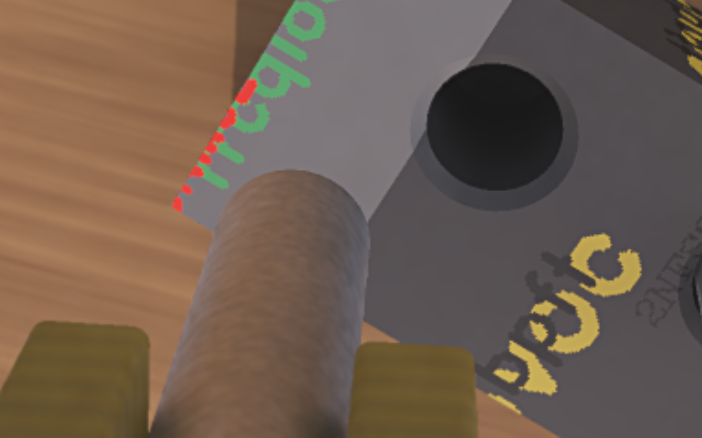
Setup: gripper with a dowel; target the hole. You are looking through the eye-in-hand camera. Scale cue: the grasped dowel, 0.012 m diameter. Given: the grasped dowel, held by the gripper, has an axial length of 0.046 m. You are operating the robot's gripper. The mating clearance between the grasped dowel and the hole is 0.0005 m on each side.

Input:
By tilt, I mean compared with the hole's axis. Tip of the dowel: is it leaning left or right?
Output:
Left.

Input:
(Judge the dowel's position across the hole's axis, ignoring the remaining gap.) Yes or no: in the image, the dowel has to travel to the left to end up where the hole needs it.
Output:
No
